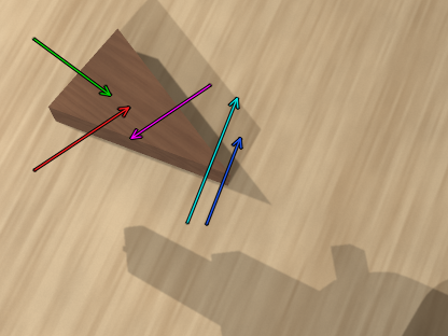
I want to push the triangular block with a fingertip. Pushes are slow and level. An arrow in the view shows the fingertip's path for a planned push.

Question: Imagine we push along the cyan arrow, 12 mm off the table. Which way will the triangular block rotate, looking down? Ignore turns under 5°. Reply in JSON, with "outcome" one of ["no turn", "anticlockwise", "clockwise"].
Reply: {"outcome": "anticlockwise"}
